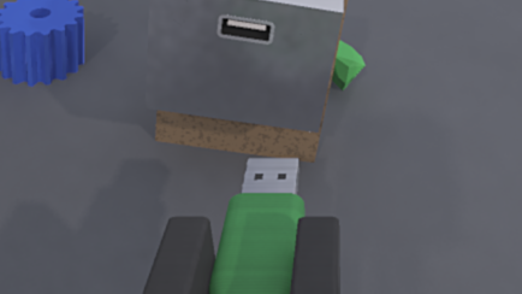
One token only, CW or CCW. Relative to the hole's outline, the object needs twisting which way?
CW

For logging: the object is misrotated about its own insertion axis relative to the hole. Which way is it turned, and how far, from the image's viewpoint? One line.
counterclockwise 11 degrees

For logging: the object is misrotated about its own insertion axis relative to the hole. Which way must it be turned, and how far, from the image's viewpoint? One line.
clockwise 11 degrees

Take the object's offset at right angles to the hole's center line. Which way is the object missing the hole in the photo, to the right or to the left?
It's missing it to the right.

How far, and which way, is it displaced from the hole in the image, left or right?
14 mm right

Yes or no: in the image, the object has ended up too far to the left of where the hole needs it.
No

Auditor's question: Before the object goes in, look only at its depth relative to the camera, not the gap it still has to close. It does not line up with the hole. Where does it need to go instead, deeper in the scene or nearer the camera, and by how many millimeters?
Nearer the camera, 21 mm

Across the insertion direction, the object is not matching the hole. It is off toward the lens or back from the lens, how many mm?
Back from the lens, 21 mm.
